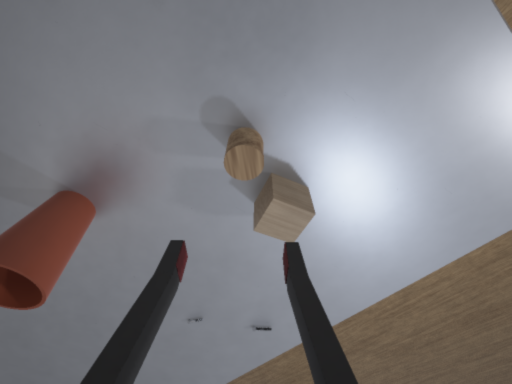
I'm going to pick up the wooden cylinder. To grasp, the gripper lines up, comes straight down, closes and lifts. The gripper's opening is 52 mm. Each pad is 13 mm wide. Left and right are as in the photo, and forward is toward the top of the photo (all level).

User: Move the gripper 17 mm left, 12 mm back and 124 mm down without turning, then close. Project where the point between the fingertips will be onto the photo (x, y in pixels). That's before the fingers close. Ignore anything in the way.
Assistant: (226, 158)

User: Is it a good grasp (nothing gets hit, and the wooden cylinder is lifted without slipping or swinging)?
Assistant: No.

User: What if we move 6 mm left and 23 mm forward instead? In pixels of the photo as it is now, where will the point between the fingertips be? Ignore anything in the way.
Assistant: (221, 216)

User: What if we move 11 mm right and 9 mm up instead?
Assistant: (254, 263)

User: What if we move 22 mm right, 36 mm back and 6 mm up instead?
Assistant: (273, 298)

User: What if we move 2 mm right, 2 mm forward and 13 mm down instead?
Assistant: (240, 230)
